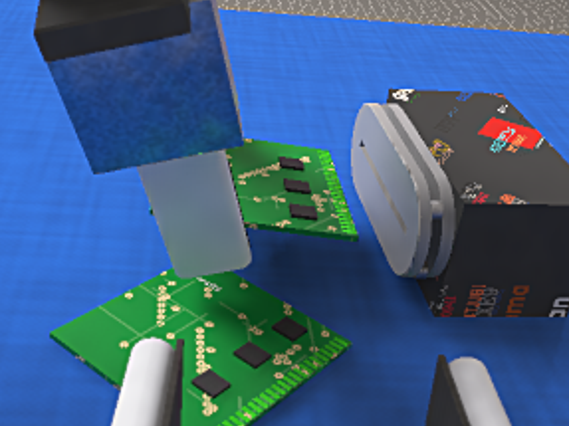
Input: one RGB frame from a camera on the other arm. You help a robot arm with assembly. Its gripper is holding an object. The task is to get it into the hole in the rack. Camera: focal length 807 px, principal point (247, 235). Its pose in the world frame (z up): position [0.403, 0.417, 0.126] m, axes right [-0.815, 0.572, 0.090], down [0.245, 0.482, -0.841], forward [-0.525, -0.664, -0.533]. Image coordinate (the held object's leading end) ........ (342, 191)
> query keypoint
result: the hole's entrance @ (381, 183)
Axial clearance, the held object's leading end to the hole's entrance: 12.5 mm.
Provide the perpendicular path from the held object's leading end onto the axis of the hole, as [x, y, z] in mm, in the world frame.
[-2.6, -4.8, 0.0]
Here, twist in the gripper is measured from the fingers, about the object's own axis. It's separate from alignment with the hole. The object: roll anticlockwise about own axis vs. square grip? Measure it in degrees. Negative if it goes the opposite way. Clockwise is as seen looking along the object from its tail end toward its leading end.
14
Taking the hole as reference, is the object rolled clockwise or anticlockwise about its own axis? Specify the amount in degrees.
Anticlockwise, 2 deg
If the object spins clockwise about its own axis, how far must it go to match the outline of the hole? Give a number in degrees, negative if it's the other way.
2
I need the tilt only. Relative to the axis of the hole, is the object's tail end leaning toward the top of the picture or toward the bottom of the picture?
Up
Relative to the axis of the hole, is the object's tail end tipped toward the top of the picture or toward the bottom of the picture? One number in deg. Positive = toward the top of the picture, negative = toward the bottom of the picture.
6
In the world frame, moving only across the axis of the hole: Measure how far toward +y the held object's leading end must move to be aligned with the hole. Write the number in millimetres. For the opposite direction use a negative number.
-5
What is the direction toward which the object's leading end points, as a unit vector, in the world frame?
[-0.84, 0.53, -0.09]
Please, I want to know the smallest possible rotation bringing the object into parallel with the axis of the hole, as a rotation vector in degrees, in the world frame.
[3, 5, 3]
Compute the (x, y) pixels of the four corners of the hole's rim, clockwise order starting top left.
(361, 139), (407, 228), (405, 235), (359, 146)
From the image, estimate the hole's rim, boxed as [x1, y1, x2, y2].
[359, 139, 407, 235]
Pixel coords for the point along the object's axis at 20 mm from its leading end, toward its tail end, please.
(270, 181)
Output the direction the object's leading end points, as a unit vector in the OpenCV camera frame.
[0.98, 0.13, 0.14]
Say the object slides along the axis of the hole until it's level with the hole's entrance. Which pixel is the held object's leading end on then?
(386, 192)
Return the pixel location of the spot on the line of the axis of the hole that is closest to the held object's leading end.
(338, 182)
